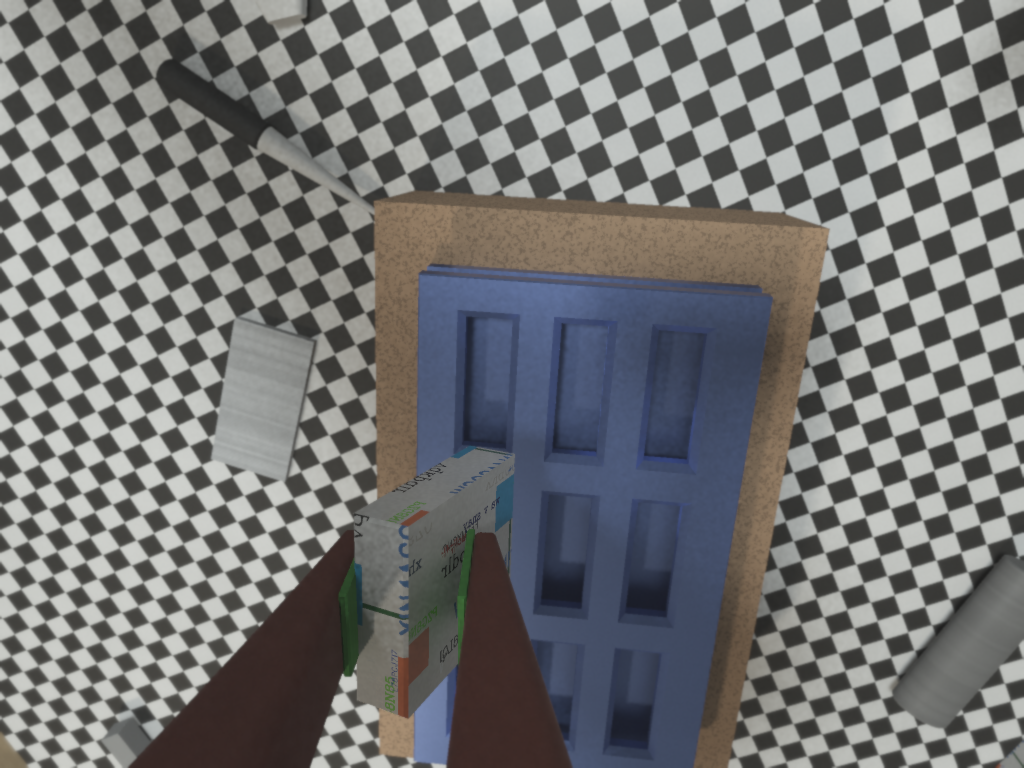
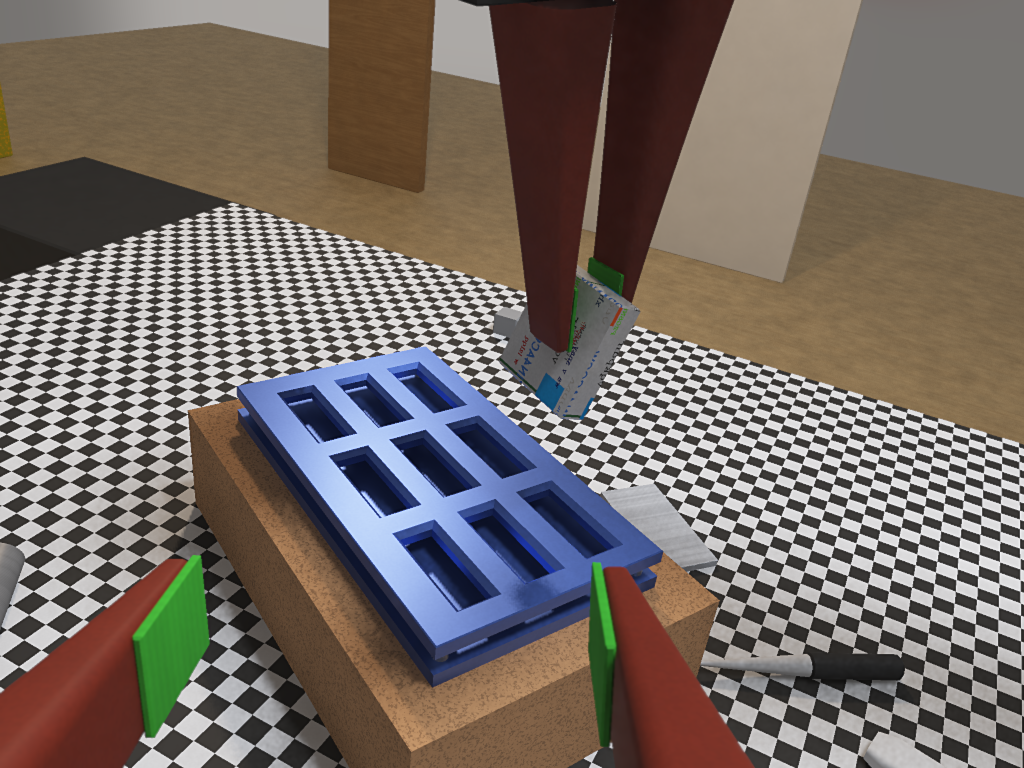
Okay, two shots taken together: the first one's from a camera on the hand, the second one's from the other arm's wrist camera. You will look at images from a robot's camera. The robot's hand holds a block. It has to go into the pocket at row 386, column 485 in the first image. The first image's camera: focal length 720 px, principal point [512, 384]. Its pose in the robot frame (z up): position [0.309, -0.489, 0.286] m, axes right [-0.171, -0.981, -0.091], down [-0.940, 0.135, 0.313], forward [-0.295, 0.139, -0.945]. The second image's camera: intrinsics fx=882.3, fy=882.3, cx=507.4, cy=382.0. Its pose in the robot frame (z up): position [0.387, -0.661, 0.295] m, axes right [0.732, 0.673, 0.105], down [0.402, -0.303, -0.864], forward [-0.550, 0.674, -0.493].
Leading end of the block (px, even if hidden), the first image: [491, 526]
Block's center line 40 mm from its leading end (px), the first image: [382, 616]
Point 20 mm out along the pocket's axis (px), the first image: [475, 413]
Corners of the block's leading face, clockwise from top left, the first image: [473, 448], [513, 455], [507, 602], [470, 591]
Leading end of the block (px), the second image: [538, 391]
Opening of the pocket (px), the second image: [567, 517]
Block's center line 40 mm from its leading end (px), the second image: [593, 284]
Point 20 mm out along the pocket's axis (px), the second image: [576, 470]
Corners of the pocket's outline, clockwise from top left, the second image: [523, 493], [550, 484], [615, 542], [587, 554]
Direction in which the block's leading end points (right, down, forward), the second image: [-0.42, 0.85, 0.33]
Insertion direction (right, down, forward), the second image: [-0.10, 0.86, 0.49]
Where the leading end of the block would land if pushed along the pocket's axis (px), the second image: [523, 497]
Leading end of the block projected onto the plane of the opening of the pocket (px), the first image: [510, 445]
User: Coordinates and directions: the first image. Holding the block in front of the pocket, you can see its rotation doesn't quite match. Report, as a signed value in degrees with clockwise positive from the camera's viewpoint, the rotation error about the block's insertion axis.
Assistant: -2 degrees
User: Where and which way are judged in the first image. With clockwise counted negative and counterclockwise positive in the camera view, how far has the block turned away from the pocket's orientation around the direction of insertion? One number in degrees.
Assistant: +2°
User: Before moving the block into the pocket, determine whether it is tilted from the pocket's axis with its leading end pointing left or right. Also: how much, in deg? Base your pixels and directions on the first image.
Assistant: Right, 20 degrees
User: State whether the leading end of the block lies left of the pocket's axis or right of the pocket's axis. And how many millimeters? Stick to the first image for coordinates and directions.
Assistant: Right, 10.9 mm
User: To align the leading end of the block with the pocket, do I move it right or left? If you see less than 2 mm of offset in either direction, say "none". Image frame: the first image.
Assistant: Left
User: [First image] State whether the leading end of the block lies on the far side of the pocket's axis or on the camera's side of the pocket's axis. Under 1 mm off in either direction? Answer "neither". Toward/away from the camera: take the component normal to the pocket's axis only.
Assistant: Far side
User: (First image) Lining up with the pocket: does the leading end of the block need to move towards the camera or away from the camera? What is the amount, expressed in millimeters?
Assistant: Towards, 14.0 mm
